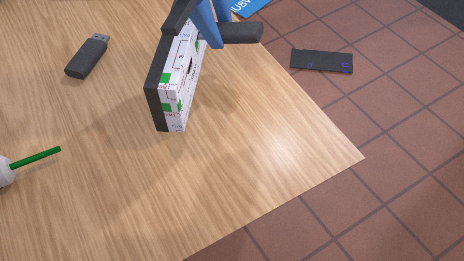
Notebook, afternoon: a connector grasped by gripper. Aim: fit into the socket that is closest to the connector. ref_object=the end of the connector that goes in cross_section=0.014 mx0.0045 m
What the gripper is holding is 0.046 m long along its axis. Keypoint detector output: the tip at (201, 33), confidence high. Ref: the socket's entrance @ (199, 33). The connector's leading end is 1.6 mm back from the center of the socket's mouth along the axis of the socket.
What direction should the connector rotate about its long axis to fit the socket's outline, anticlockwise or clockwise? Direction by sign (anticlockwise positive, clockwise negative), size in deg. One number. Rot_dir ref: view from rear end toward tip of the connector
2
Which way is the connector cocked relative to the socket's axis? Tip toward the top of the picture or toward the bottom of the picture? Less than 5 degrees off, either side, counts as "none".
none
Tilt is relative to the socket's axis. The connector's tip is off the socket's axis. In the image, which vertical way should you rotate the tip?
Up
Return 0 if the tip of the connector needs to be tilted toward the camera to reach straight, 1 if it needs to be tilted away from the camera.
0
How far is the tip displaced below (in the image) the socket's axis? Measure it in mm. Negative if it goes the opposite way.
0.0
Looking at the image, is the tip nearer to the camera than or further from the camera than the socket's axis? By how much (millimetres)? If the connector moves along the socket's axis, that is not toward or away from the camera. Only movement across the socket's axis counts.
Hard to tell from this view: somewhere between 7.0 mm nearer and 8.0 mm further. A closer look or another angle would help.
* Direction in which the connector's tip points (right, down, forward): [-0.92, -0.08, 0.37]
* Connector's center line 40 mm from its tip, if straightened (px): (254, 36)
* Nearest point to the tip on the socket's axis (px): (201, 33)
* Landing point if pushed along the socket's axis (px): (199, 33)
